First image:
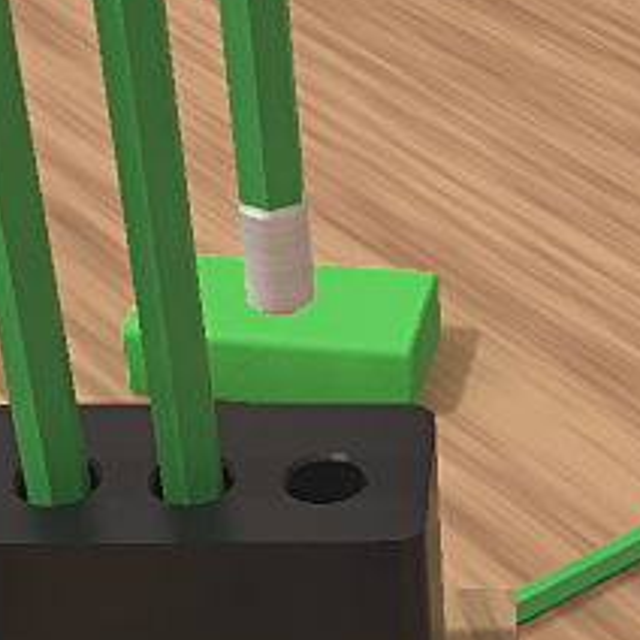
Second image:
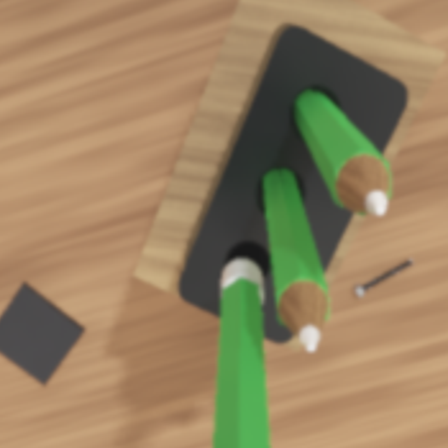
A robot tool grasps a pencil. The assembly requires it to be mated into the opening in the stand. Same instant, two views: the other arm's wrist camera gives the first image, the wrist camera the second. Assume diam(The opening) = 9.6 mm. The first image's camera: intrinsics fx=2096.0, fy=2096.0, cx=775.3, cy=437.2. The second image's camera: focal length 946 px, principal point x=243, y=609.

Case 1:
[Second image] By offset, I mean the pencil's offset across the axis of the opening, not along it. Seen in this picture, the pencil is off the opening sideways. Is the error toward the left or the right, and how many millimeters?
Toward the left, 1.3 mm
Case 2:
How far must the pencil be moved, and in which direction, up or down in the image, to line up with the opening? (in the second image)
3.8 mm down
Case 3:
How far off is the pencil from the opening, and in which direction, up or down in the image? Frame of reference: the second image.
3.8 mm up
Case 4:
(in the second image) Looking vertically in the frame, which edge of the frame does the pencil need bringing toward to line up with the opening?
The bottom edge
